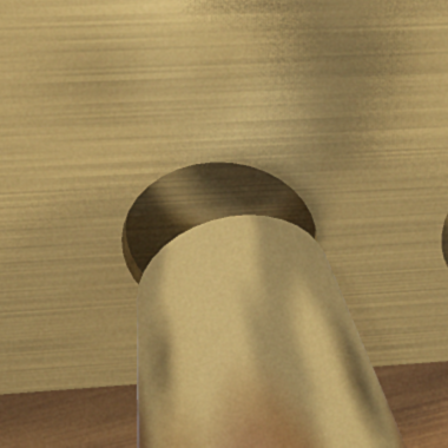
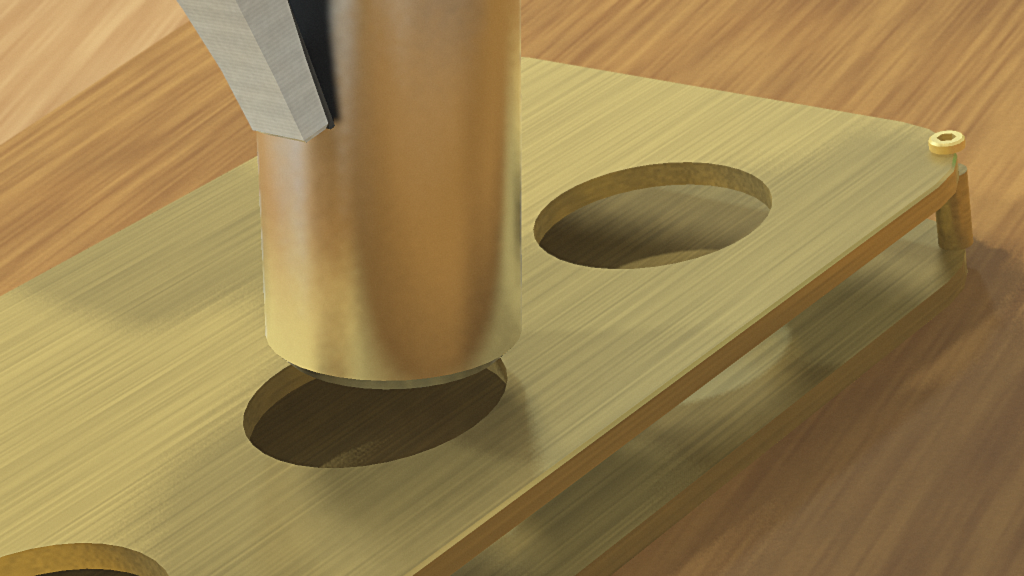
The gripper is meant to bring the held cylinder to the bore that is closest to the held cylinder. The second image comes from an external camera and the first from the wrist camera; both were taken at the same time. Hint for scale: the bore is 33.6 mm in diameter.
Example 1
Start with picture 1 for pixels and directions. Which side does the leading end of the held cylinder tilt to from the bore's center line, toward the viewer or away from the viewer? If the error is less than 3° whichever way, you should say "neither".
neither
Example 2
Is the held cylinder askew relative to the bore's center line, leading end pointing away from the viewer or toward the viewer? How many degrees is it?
Toward, 2°
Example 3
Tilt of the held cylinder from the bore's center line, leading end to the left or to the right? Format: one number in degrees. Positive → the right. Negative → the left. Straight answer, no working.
-10
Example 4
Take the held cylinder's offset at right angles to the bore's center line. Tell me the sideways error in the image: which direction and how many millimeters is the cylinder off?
Right, 2.8 mm
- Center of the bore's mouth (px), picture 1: [221, 247]
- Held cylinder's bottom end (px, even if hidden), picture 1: [235, 285]
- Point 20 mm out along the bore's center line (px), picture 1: [214, 330]
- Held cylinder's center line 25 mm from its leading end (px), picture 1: [262, 415]
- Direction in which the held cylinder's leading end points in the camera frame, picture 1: [-0.25, -0.51, 0.82]
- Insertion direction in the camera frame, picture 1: [-0.09, -0.47, 0.88]
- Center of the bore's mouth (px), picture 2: [375, 396]
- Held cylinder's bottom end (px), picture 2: [394, 343]
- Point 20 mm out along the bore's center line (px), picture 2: [344, 254]
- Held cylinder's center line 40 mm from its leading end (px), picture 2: [386, 30]
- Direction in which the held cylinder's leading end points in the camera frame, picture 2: [0.00, 0.93, 0.37]
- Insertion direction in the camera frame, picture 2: [0.16, 0.88, 0.44]
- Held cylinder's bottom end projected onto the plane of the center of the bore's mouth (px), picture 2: [404, 392]
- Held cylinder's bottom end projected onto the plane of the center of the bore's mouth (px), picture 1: [236, 259]
